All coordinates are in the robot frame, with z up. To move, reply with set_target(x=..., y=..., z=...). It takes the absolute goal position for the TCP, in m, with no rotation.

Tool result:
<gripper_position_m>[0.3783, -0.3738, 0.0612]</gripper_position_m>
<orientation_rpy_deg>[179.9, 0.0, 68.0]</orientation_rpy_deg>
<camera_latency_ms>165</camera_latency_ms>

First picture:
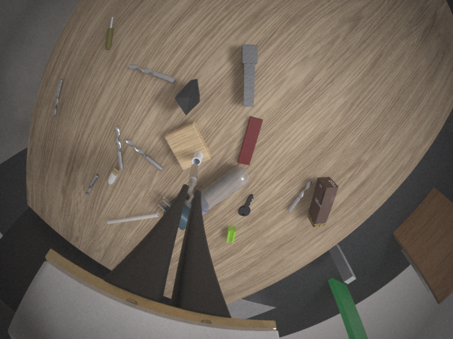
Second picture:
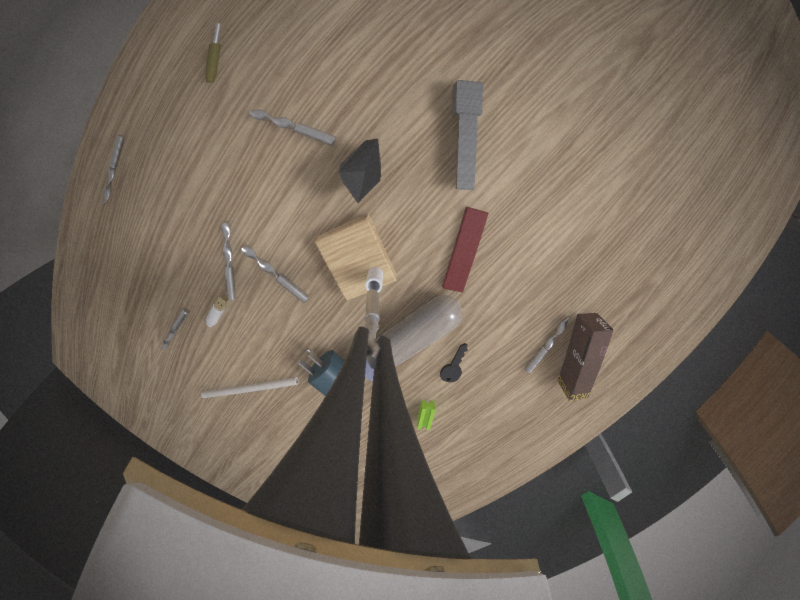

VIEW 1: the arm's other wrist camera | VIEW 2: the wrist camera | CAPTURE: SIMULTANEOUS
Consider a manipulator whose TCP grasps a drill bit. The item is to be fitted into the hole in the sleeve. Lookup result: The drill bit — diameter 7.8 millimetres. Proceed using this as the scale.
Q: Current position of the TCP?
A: [0.3783, -0.3738, 0.0612]
